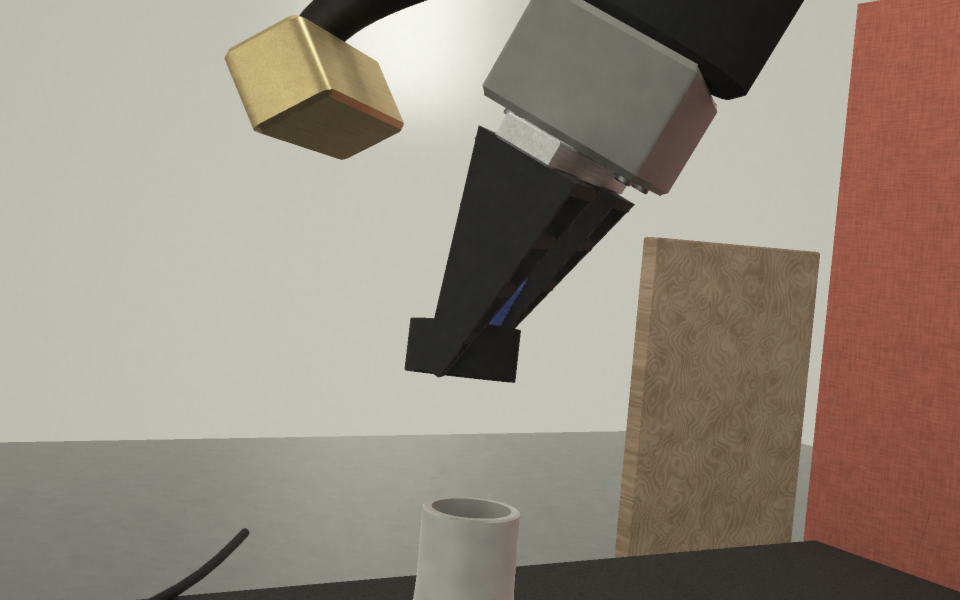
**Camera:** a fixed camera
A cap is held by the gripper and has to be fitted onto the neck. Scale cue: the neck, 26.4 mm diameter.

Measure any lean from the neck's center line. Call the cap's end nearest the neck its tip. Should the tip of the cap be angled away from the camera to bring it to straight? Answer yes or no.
yes
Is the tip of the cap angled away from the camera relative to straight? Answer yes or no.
no
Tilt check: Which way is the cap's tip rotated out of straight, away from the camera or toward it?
The tip is rotated 8° toward the camera.
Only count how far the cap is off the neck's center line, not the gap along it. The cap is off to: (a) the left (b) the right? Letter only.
a
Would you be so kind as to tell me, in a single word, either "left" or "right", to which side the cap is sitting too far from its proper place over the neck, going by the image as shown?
left
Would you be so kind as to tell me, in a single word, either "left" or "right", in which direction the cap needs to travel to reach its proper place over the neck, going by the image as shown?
right
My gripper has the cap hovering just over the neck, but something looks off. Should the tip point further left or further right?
Further right.
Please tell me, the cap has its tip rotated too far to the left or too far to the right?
Too far to the left.
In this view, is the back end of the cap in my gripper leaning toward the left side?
No
